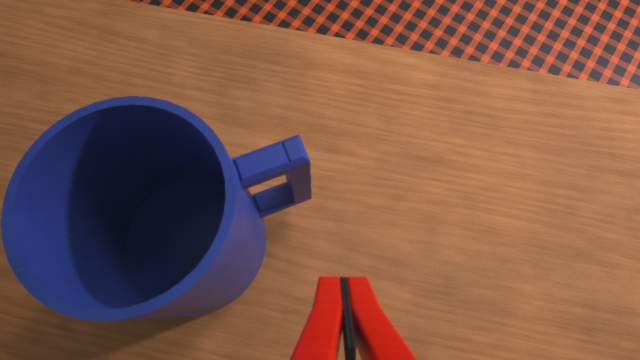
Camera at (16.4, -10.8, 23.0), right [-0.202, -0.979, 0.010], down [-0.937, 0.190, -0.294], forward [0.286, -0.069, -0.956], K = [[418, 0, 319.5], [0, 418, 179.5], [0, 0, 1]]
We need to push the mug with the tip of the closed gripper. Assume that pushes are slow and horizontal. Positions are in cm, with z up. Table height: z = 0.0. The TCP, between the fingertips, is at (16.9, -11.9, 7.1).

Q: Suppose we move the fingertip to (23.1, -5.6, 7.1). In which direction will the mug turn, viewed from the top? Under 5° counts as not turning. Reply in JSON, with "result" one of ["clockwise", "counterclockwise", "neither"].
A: {"result": "counterclockwise"}

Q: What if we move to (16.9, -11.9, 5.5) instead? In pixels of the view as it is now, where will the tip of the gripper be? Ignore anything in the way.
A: (340, 290)

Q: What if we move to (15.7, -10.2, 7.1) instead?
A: (303, 332)

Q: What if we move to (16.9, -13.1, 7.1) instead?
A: (373, 281)

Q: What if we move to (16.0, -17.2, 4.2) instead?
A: (461, 286)
